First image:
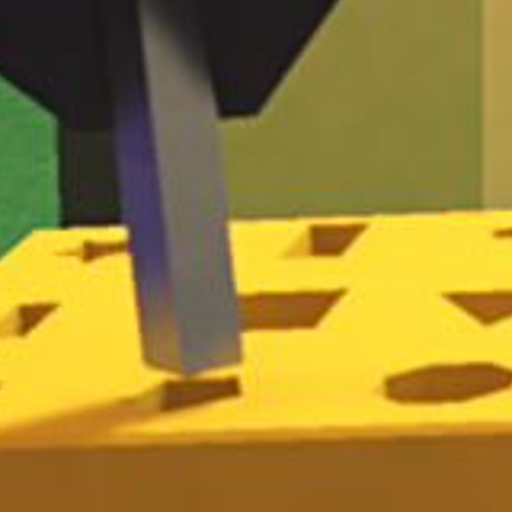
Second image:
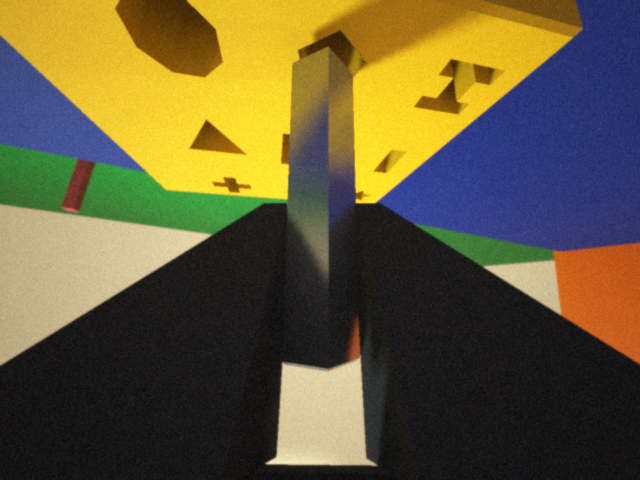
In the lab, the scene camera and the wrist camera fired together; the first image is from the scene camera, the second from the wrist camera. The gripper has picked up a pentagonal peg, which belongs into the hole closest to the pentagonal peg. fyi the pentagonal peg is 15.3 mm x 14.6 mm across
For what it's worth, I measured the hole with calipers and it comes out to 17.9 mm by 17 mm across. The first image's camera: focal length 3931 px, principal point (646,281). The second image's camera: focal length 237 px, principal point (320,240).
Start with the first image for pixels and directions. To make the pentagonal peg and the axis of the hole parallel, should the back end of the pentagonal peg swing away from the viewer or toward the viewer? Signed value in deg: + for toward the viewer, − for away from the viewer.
-0.1
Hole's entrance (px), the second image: (330,67)
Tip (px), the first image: (198,362)
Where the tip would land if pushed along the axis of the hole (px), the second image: (321,59)
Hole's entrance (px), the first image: (185,392)
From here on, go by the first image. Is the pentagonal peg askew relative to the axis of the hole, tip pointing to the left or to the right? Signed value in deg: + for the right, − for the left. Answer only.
0.0
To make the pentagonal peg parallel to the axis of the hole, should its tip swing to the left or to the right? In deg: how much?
0.0°
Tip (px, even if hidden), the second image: (321,75)
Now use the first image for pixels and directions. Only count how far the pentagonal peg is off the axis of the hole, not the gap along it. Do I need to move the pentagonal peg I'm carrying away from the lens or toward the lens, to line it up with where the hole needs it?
I need to move it away from the lens.
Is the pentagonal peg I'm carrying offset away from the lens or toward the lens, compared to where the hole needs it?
It's offset toward the lens.
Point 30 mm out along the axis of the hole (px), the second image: (331,168)
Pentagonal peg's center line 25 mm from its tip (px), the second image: (320,163)
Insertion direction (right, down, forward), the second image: [0.01, -0.98, 0.20]
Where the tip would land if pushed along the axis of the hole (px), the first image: (202,394)
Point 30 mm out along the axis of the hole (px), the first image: (162,192)
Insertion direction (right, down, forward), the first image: [0.08, 0.96, 0.26]
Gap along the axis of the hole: 4.9 mm
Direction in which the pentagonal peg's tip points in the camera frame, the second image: [0.01, -0.98, 0.20]
